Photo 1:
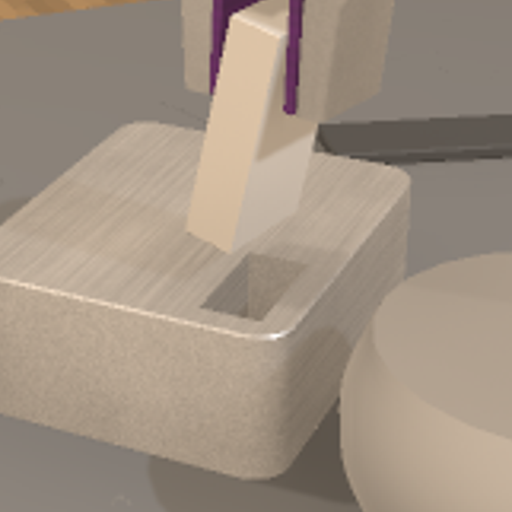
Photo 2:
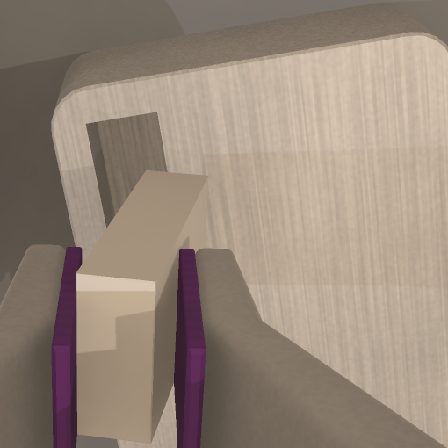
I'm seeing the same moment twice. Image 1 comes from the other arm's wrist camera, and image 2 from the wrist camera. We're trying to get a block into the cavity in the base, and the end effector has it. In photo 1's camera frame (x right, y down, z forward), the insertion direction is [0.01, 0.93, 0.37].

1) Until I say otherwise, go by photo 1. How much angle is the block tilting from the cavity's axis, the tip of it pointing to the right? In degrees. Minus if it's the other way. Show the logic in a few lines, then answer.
Tip at x=241, y=220
30 mm back along its center line: x=277, y=66
If it were straight, that would be at x=247, y=55
The difference has a component of 30.6 px to the right
At about 6.19 px/mm, that's 30.6 / 6.19 = 4.9 mm
Its tail end leans asin(4.9 / 30) = 9° that way, so its tip points to the left
Final answer: -9
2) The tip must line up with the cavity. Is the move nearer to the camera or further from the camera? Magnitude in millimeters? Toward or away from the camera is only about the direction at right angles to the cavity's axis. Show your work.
Photo 1: tip at x=241, y=220, cavity at x=255, y=285
Photo 2: tip at x=174, y=240, cavity at x=134, y=189
Let g be the gap along the axis, d the offset away from photo 1's camera, and s the offset to the right in photo 1
s ≈ -2.6 mm
In photo 1 it looks 10.8 mm out along the axis: 0.89 g + 0.46 d = 10.8
In photo 2 it looks 7.3 mm out along the axis: 0.31 g + 0.8 d + 0.51 s = 7.3
Solving: g = 8.2 mm, d = 7.6 mm
Final answer: Nearer, 7.6 mm
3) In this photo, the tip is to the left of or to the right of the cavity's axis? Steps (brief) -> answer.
Tip at x=241, y=220, cavity at x=255, y=285
Gap along the axis ≈ 8.3 mm
Pushed straight in, it lands at x=240, y=264
Its miss has a component of 15.5 px to the left
Scale that way ≈ 5.95 px/mm
Offset = 15.5 / 5.95 = 2.6 mm
Final answer: Left
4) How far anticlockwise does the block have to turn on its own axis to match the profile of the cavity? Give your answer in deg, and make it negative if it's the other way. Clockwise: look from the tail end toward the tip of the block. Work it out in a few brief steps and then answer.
Across its tip, its midline runs from x=219, y=209 to x=264, y=232
Matched to the cavity, that would run from x=217, y=211 to x=266, y=230
So it's rolled about 11° clockwise
Final answer: 11
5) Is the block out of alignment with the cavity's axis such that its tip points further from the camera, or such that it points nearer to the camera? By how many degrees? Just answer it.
Further, 6°
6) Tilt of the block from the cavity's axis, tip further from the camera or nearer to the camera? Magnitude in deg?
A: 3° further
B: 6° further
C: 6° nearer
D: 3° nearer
B
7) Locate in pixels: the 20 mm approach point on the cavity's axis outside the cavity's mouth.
x=259, y=176
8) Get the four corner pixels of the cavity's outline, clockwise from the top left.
x=249, y=252, x=308, y=264, x=260, y=321, x=198, y=307
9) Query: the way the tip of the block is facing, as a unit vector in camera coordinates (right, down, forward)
[-0.14, 0.86, 0.48]
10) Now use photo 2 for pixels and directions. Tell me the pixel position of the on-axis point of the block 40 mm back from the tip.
x=115, y=359
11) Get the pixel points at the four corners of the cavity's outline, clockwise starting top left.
x=85, y=123, x=157, y=111, x=180, y=251, x=113, y=262
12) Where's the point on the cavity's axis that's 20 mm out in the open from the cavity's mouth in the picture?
x=133, y=235
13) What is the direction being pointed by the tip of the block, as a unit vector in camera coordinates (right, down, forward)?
[0.18, -0.42, 0.89]
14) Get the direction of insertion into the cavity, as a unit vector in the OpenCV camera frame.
[-0.02, -0.44, 0.90]
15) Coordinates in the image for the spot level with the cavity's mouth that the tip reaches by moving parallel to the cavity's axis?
x=173, y=221
